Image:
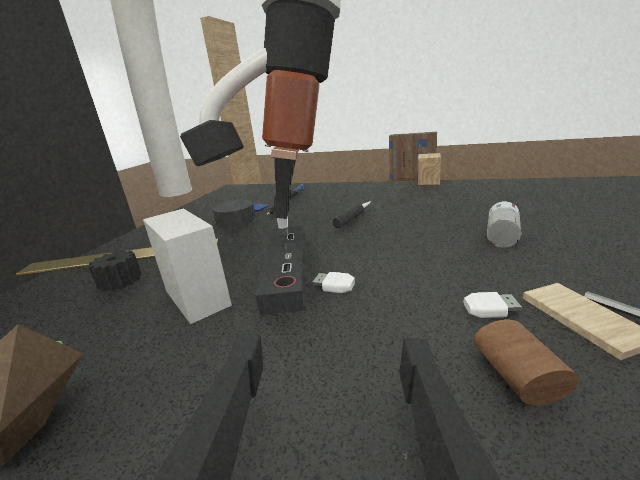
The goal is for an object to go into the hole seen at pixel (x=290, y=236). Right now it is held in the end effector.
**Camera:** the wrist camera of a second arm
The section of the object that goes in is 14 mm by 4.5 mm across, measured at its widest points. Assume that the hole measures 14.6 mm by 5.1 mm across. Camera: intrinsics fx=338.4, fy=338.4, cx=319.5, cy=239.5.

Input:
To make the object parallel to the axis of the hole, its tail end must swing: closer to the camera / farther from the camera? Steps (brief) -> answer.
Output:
If it were straight, the object would be seen about 69° from end-on
It's seen about 59° from end-on
Its tail end leans 69 - 59 = 10° closer to the camera, so its tip points farther from the camera
Answer: Farther
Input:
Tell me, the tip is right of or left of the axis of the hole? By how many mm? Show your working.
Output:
Tip at (285, 231), hole at (290, 236)
Gap along the axis ≈ 10.2 mm
Pushed straight in, it lands at (286, 241)
Its miss has a component of 4.6 px left
Scale that way ≈ 1.07 px/mm
Offset = 4.6 / 1.07 = 4.3 mm
Answer: 4.3 mm left
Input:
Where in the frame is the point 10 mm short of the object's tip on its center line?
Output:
(283, 222)
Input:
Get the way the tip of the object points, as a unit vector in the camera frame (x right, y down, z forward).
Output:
[0.10, 0.83, 0.55]
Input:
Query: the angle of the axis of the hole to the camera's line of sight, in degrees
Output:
68
